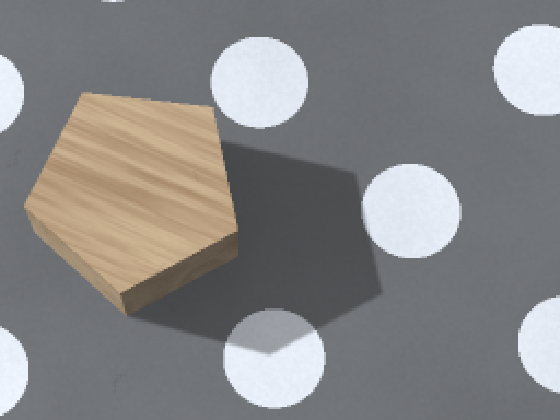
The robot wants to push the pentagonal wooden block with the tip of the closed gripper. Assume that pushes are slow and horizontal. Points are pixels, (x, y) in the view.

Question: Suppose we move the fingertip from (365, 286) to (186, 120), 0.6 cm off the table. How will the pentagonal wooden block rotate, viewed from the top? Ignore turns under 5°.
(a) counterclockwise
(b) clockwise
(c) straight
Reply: a
